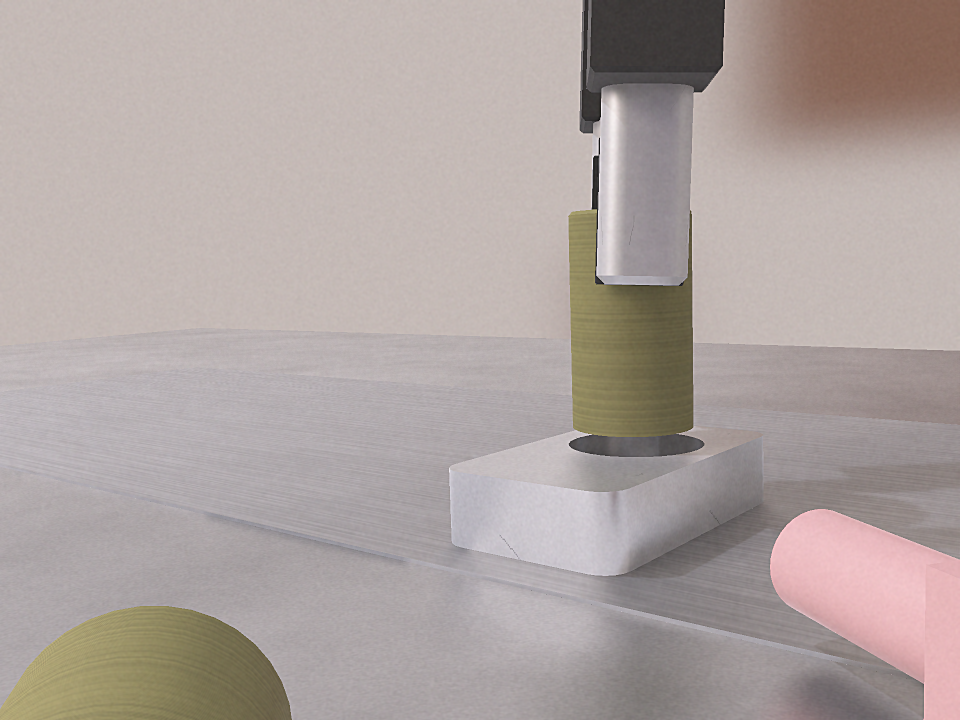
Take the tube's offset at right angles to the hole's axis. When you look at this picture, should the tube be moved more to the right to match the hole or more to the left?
right
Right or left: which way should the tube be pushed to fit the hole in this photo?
It should be pushed to the right.
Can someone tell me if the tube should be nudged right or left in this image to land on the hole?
It should be nudged right.
